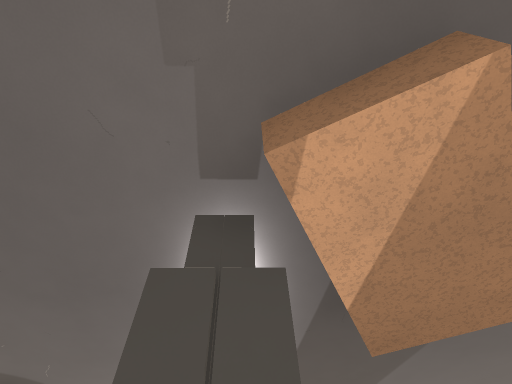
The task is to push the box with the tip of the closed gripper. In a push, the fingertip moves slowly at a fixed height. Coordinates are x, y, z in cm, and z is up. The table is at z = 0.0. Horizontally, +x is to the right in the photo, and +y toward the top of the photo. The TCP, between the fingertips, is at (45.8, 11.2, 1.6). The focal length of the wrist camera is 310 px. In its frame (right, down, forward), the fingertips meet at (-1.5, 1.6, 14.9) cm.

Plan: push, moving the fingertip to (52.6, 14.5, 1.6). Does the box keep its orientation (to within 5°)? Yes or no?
No

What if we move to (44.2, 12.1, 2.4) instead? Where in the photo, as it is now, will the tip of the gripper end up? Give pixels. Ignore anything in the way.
(187, 223)

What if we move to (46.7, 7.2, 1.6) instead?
(245, 279)

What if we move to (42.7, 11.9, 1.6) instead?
(159, 215)

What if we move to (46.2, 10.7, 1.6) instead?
(234, 233)

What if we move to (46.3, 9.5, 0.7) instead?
(237, 237)
